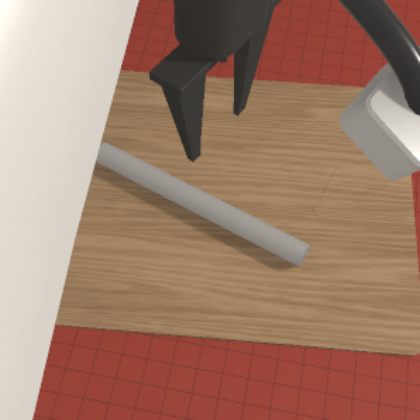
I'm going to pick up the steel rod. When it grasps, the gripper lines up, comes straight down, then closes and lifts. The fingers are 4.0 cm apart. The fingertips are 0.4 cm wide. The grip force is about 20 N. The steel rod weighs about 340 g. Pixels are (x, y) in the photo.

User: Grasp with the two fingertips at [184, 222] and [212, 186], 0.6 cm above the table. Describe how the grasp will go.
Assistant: It's held firmly, and lifts cleanly.
